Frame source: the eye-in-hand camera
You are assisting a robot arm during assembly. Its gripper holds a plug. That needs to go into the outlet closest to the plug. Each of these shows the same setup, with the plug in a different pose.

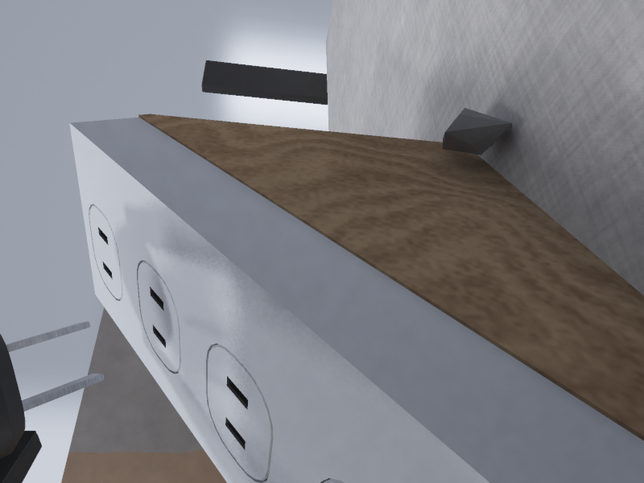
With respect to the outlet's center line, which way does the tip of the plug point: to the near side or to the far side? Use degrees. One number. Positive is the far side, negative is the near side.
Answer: 7

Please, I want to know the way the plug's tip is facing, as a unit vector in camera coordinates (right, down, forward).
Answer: [0.67, -0.17, 0.72]

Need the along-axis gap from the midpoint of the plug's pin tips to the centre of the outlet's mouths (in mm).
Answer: 17 mm

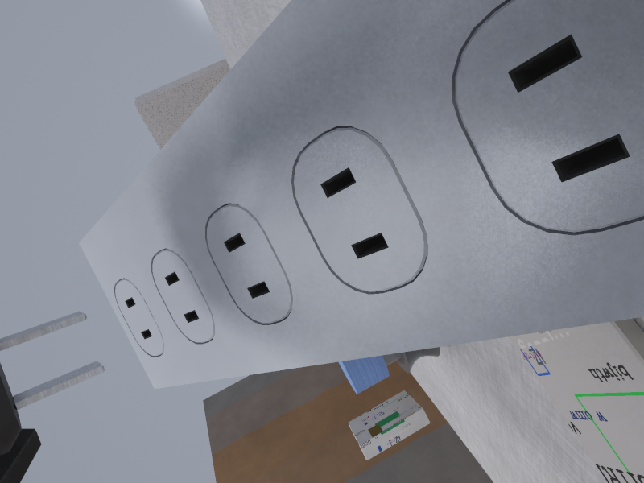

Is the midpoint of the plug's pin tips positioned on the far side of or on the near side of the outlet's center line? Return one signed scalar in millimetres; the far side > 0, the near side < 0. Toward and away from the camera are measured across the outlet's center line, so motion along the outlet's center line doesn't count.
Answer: -13

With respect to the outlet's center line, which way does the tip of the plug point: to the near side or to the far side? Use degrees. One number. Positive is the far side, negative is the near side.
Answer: -9

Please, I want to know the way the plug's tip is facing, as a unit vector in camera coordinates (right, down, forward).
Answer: [0.76, -0.28, 0.58]

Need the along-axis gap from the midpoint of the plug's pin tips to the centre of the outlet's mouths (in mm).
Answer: 30 mm
